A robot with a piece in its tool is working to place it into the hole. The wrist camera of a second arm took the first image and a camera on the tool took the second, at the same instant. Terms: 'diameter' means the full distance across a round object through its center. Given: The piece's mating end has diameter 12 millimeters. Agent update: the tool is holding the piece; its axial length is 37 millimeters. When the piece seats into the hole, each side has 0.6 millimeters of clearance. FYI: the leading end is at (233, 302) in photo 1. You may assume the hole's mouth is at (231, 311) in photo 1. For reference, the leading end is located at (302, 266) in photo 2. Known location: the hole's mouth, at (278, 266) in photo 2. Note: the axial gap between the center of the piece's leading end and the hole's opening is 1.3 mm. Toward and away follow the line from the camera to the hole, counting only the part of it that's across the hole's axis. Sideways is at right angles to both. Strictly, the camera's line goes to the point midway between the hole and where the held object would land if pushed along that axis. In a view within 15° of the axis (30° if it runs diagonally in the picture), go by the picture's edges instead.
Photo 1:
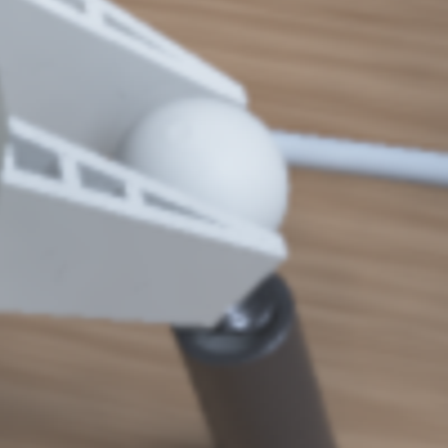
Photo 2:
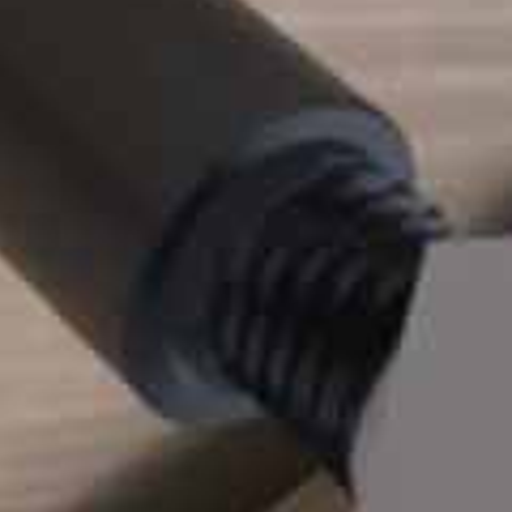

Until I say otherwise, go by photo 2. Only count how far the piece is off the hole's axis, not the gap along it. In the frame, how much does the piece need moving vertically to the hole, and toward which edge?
0.7 mm, toward the bottom edge
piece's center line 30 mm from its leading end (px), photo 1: (191, 166)
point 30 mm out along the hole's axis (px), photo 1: (186, 175)
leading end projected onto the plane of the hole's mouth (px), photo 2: (287, 253)
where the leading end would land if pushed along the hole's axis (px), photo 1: (235, 307)
